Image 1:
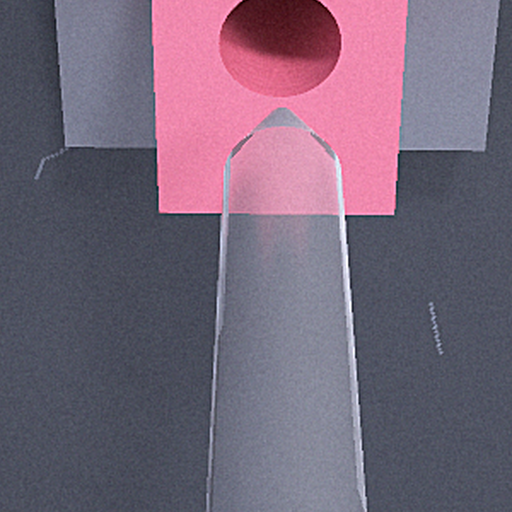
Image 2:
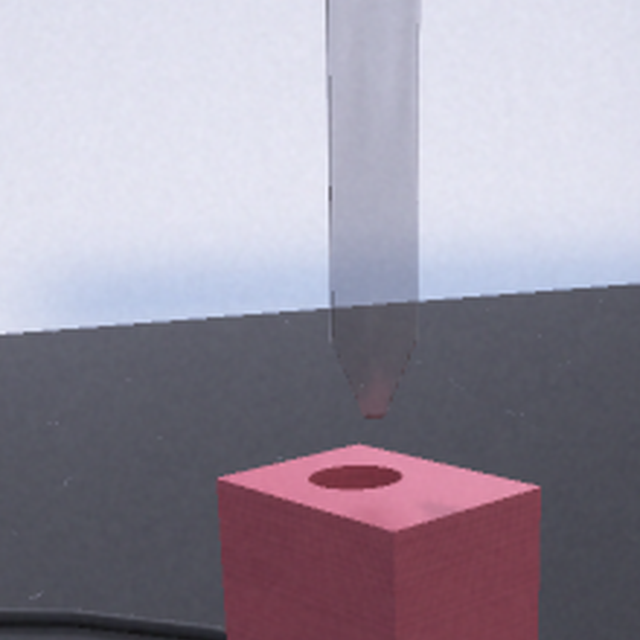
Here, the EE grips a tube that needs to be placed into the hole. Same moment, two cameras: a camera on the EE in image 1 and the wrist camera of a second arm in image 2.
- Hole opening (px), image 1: (280, 44)
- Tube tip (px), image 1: (281, 119)
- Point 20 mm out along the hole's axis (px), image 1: (281, 128)
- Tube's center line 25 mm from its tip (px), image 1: (283, 249)
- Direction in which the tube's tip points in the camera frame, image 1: [0.03, -0.51, 0.86]
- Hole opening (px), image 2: (355, 477)
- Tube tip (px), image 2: (374, 416)
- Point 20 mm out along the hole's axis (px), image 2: (352, 352)
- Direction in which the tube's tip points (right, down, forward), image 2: [0.02, 0.94, 0.33]
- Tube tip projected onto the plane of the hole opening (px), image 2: (375, 481)
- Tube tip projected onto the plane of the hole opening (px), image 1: (281, 75)
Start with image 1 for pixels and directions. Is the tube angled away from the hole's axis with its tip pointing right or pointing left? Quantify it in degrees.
0 degrees
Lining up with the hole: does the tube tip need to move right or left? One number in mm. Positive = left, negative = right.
+0.1
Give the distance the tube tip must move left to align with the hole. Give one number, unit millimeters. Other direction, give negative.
+0.1
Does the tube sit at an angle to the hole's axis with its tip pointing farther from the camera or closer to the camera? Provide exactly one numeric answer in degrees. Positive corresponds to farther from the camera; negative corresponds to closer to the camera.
-2
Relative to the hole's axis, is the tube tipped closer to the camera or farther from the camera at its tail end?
Farther
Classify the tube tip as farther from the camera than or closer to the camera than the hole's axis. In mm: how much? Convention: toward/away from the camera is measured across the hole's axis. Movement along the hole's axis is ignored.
4.5 mm farther
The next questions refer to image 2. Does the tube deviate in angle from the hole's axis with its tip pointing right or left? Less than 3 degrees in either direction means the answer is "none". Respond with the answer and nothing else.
none
